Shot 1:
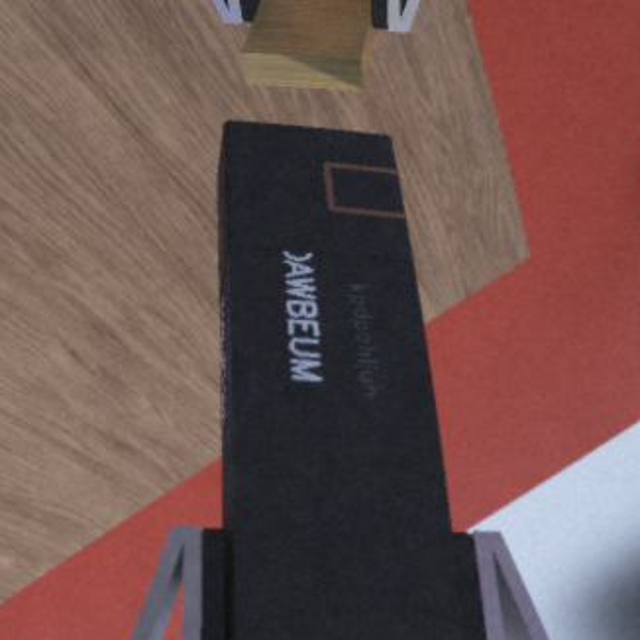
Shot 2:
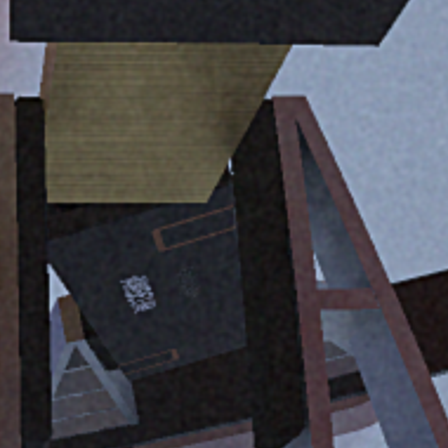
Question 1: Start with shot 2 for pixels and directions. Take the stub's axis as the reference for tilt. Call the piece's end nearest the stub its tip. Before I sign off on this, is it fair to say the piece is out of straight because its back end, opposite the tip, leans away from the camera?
Yes
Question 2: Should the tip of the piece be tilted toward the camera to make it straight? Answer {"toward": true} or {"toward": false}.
{"toward": false}
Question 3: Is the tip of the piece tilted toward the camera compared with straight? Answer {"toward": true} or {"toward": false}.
{"toward": true}
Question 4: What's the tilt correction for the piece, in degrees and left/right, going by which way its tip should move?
13° right
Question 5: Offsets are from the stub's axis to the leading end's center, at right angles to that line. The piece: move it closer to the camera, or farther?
Closer
